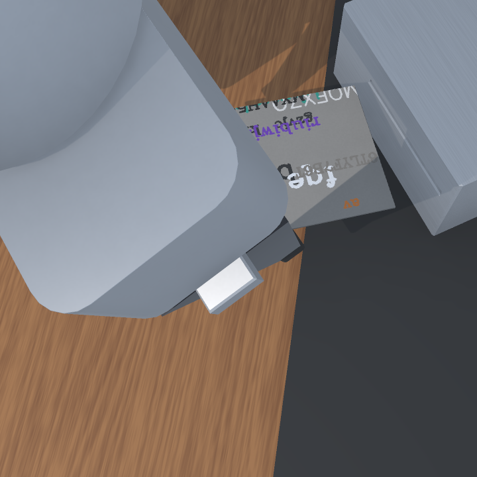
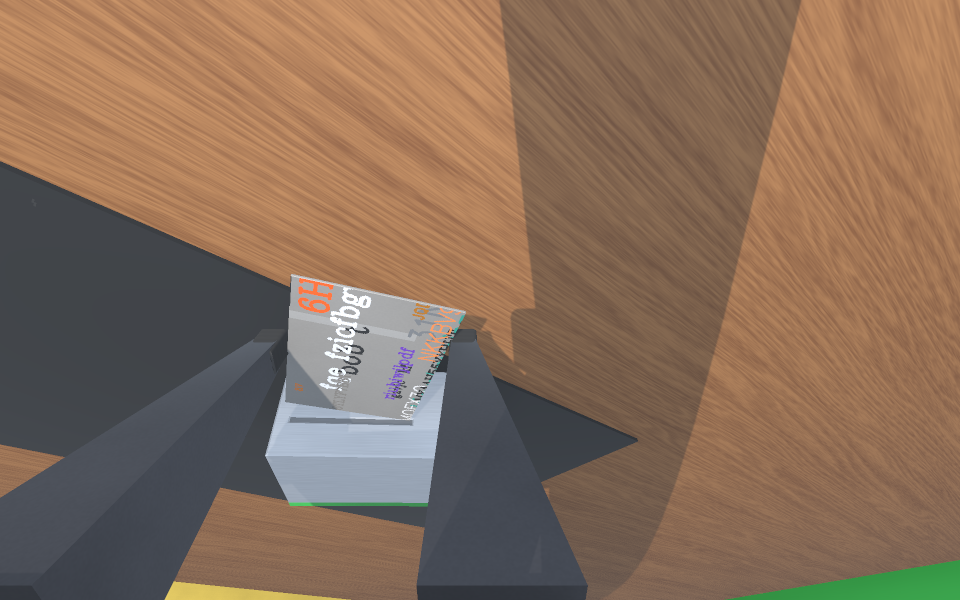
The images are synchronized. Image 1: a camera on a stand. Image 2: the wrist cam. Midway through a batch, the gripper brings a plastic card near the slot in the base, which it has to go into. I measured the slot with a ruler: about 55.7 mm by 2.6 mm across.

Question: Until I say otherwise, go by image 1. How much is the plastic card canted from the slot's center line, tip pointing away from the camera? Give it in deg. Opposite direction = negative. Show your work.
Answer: If it were straight, the plastic card would be seen about 70° from end-on
It's seen about 72° from end-on
Its back end leans 72 - 70 = 2° away from the camera, so its tip points toward the camera
=> -2
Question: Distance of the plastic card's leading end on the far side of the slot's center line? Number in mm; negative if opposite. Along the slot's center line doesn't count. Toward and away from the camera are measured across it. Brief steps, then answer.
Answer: Image 1: tip at [374, 144], slot at [403, 134]
Image 2: tip at [349, 411], slot at [352, 420]
Let g be the gap along the axis, d the offset away from image 1's camera, and s the offset downward in image 1
s ≈ -0.8 mm
In image 1 it looks 11.3 mm out along the axis: 0.92 g + 0.38 d = 11.3
In image 2 it looks -0.5 mm across the axis (right is positive): 0.63 d - 0.78 s = -0.5
Solving: g = 13.0 mm, d = -1.8 mm
=> -1.8
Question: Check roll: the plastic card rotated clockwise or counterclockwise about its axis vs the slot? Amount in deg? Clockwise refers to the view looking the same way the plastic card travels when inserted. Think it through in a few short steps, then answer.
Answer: Across its tip, its midline runs from [355, 88] to [394, 204]
Matched to the slot, that would run from [355, 90] to [395, 202]
So it's rolled about 2° clockwise
=> Clockwise, 2 degrees
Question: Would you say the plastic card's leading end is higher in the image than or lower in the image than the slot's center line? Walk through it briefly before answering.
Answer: Tip at [374, 144], slot at [403, 134]
Gap along the axis ≈ 13.0 mm
Pushed straight in, it lands at [404, 132]
Its miss has a component of 2.0 px up in the image
Scale that way ≈ 2.57 px/mm
Offset = 2.0 / 2.57 = 0.8 mm
=> Higher
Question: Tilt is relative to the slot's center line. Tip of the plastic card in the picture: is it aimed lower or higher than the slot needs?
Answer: lower
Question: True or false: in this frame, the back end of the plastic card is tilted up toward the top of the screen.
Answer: True
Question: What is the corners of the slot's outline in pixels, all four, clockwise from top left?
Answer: [369, 78], [440, 191], [439, 194], [368, 82]
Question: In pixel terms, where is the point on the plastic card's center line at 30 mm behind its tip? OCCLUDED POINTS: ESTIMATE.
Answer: [299, 159]
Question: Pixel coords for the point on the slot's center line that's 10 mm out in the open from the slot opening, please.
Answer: [380, 144]
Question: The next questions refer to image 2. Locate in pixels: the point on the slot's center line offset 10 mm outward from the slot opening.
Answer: [350, 410]
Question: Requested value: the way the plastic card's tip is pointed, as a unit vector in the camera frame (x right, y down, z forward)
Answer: [-0.32, 0.59, 0.74]
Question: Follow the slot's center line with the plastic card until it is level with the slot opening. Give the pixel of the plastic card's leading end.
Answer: [351, 424]
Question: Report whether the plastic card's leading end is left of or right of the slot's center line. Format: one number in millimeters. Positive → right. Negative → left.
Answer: -0.5
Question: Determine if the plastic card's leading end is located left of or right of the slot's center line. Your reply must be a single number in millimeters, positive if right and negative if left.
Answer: -0.5
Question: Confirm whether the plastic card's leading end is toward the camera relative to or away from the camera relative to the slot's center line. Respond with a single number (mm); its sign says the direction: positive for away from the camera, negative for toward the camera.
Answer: -1.9
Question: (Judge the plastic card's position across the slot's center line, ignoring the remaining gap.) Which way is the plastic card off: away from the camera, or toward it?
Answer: toward
